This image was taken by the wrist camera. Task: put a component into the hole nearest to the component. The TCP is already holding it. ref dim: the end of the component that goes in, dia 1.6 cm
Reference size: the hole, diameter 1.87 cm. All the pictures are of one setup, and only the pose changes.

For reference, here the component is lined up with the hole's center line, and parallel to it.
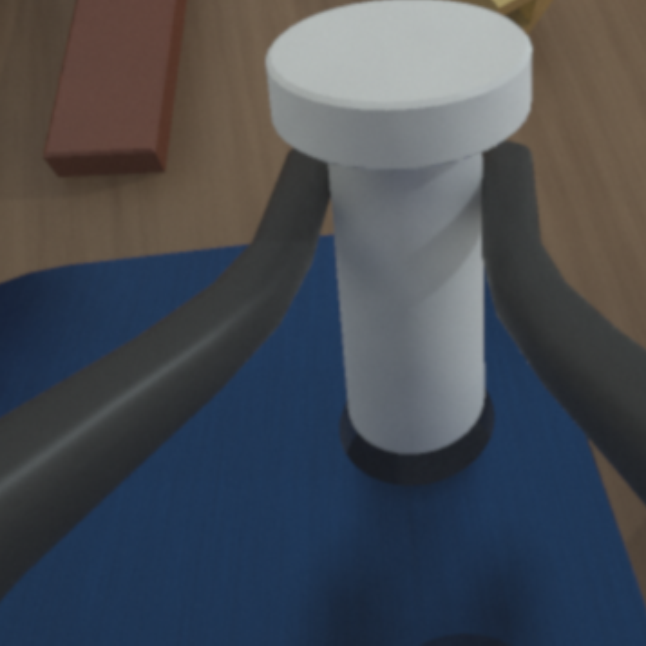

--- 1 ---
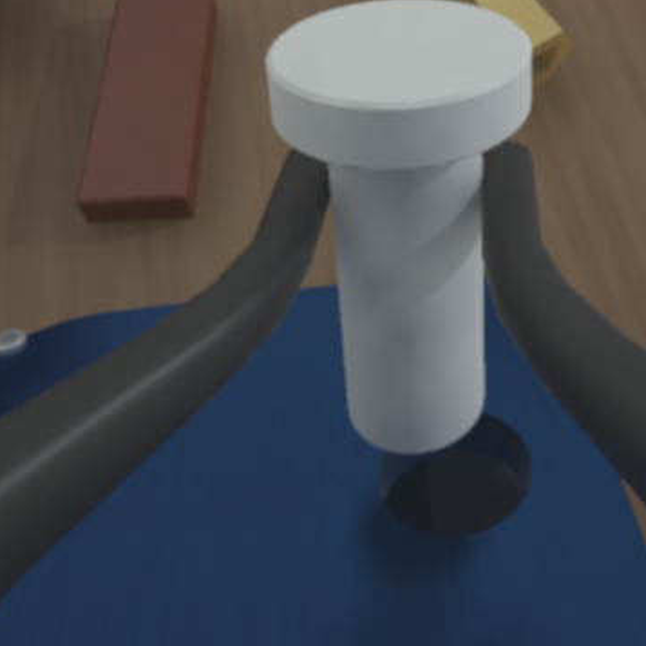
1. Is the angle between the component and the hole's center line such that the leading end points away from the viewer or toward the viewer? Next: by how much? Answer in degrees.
2° away
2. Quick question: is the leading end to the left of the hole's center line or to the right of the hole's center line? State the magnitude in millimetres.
4.4 mm left
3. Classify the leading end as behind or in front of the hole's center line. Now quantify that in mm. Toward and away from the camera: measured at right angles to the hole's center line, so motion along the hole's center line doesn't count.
1.2 mm behind
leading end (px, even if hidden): (416, 401)
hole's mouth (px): (455, 467)
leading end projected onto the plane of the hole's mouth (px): (419, 462)
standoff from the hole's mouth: 9.4 mm
